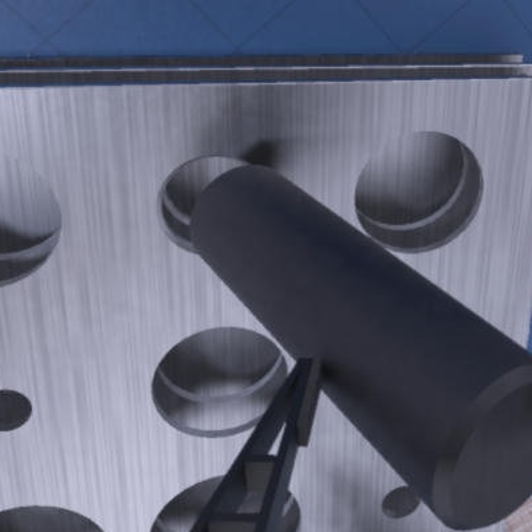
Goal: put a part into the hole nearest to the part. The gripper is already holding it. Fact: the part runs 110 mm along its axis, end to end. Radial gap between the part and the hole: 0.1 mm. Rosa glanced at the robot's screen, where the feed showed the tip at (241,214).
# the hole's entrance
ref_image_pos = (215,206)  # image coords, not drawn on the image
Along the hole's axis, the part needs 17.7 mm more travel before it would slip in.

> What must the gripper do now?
Swing the part's tail end 22° to the left, pivoting on its tip. Shift the part 7.1 mm to the left and 5.2 mm further from the camera. Then slide it straight in.
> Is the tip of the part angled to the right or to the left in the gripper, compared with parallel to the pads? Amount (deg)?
39° left
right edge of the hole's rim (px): (267,202)
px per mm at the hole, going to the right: 3.4
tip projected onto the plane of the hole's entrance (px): (239,189)
